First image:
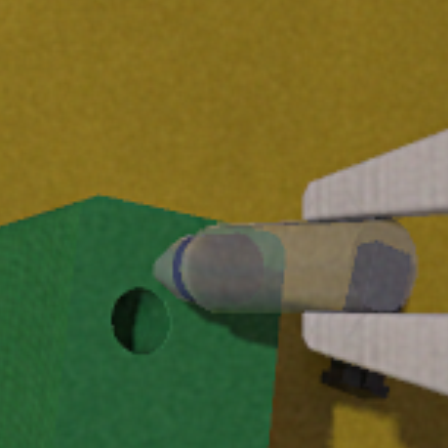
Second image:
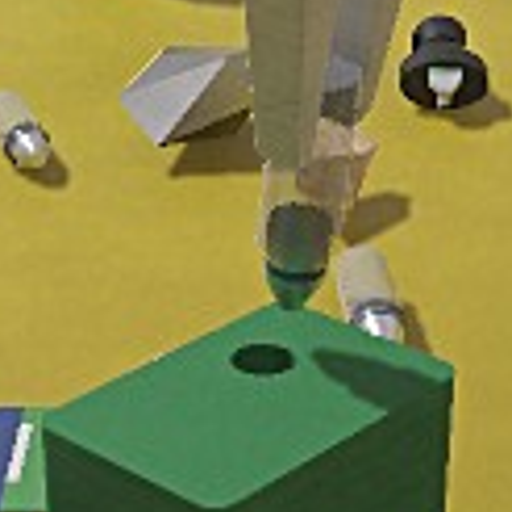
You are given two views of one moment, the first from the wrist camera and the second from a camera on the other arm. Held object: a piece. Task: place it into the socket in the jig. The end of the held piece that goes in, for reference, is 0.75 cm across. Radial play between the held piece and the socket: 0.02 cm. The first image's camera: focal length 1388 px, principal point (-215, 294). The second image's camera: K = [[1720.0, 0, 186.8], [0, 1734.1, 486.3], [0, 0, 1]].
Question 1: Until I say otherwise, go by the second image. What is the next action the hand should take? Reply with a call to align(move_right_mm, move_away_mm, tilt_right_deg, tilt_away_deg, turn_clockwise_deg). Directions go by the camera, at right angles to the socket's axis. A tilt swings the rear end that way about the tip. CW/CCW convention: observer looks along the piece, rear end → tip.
align(-3.1, -4.7, -5, 9, 0)
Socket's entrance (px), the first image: (141, 321)
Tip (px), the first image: (163, 269)
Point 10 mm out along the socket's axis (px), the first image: (190, 314)
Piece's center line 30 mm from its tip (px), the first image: (379, 264)
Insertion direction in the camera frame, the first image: [-0.30, 0.09, 0.95]
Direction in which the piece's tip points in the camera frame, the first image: [-0.44, 0.00, 0.90]
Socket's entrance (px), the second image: (264, 359)
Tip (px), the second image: (290, 304)
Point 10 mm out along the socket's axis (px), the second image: (264, 281)
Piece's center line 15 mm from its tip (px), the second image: (303, 194)
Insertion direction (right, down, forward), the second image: [0.02, 0.85, 0.53]
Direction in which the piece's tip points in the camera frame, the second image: [-0.06, 0.75, 0.66]
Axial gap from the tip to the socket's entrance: 4.9 mm
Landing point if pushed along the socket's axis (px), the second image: (289, 341)
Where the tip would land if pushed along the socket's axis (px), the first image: (140, 274)
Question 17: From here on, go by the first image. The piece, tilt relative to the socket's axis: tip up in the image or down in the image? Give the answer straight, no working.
Up
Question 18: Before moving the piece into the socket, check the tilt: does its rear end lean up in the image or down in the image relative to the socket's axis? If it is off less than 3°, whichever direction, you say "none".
Down
